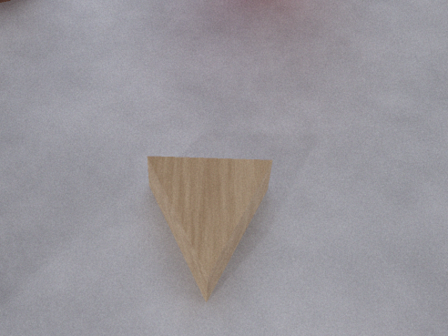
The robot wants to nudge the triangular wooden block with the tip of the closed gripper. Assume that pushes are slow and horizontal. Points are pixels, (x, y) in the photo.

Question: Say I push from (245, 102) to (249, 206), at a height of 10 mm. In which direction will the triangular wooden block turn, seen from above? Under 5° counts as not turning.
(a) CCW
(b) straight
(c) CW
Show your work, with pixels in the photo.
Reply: In the photo, it goes mostly down.
The center of mass is at (208, 208).
The push's line passes right of the center of mass.
Pushing down, right of the center of mass, turns it clockwise.
Answer: c
